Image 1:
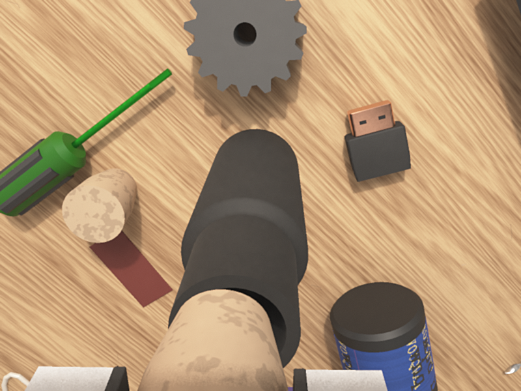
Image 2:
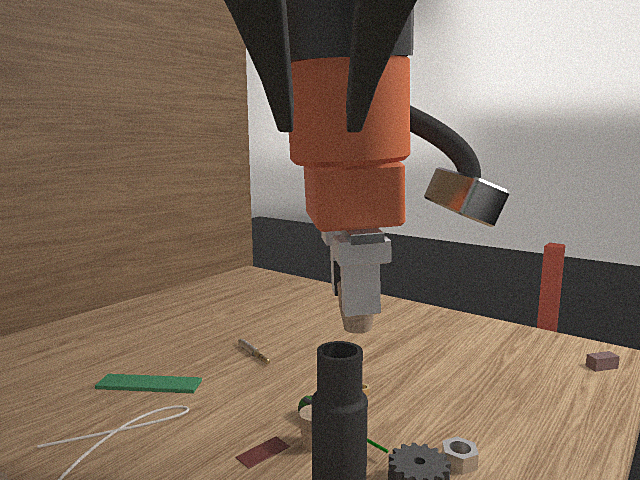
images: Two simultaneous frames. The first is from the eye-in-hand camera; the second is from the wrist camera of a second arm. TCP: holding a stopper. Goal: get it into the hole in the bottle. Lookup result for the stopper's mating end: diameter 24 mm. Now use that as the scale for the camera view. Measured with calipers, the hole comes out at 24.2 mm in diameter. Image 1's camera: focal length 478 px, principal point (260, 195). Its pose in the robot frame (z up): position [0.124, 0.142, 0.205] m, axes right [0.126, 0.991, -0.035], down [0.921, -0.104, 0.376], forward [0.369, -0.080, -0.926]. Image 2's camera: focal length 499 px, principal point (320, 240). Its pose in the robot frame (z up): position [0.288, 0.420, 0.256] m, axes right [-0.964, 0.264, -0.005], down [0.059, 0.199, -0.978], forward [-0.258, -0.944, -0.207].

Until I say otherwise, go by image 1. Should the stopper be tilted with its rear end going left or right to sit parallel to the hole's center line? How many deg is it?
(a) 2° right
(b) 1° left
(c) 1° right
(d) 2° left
d

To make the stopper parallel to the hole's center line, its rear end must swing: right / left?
Left

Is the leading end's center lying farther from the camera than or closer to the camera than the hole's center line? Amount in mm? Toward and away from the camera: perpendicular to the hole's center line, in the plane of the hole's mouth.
Closer, 12 mm

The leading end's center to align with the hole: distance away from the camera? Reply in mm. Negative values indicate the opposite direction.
12

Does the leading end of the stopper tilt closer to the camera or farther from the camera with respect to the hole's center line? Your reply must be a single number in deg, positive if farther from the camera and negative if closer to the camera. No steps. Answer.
-3

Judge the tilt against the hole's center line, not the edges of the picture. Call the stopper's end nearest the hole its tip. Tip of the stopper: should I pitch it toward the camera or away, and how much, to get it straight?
Away, 3°

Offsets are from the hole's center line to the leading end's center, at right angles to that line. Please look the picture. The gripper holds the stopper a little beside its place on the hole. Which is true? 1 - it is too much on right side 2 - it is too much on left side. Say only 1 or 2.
2

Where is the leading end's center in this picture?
(222, 329)

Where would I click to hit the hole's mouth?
(234, 332)

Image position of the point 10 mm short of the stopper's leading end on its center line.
(217, 368)

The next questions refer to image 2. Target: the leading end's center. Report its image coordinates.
(358, 327)

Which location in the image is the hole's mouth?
(339, 350)

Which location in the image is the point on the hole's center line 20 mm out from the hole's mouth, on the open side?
(339, 322)

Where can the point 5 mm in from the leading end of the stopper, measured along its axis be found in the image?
(357, 320)

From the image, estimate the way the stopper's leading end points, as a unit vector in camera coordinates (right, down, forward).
[0.05, 0.97, 0.24]

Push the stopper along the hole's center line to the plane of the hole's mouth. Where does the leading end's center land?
(357, 348)

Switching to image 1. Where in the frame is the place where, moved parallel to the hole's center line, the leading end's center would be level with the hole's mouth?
(230, 286)

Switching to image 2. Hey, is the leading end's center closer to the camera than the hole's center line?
No

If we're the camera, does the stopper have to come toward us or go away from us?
toward us

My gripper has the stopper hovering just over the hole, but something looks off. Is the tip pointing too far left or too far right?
Too far right.
